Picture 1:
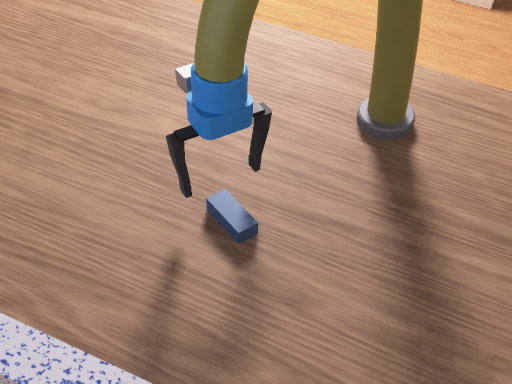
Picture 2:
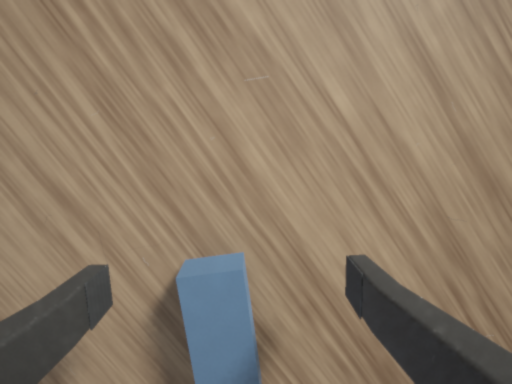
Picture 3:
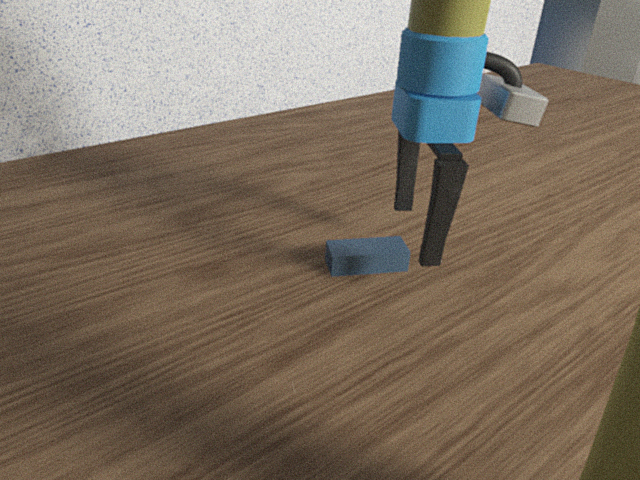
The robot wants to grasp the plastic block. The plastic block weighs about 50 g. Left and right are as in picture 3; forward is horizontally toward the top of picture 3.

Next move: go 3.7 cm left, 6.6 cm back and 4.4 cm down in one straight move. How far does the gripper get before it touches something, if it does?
About 3.4 cm
